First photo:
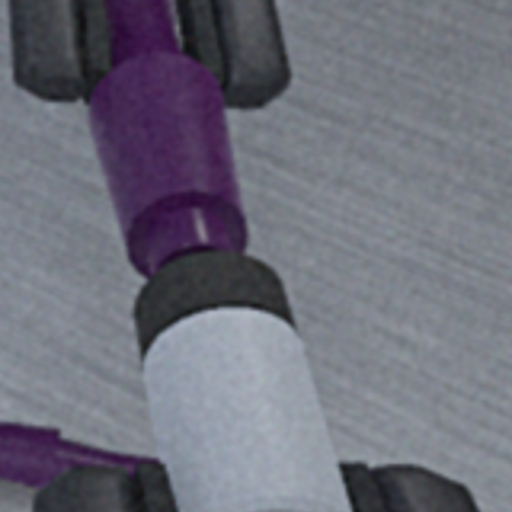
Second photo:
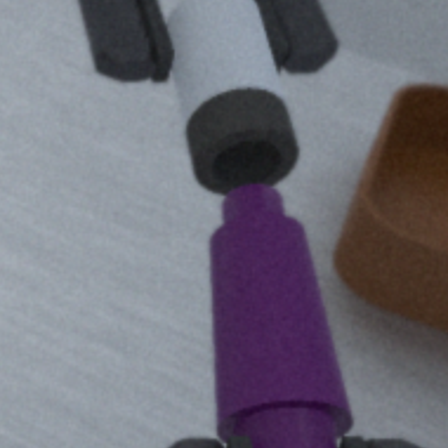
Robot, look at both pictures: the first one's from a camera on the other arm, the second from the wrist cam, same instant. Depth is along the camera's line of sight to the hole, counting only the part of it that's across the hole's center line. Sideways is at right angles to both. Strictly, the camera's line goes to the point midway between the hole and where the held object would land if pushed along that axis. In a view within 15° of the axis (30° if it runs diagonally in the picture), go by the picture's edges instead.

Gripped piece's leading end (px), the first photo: (195, 276)
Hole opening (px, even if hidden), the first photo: (207, 302)
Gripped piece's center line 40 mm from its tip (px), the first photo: (138, 46)
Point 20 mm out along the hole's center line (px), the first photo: (169, 143)
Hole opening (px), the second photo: (246, 164)
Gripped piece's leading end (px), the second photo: (251, 200)
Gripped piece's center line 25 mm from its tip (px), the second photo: (281, 414)
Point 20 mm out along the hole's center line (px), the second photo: (283, 311)
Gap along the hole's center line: 4.3 mm
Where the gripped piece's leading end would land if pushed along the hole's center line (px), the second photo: (244, 171)
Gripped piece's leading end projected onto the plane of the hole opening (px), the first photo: (204, 314)
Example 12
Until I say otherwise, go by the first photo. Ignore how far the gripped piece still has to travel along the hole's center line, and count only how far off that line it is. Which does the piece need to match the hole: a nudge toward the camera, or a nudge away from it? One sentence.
It needs a nudge toward the camera.
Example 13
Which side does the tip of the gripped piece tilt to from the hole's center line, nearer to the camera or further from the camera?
Nearer
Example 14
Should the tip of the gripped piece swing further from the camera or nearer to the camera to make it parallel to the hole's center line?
Further
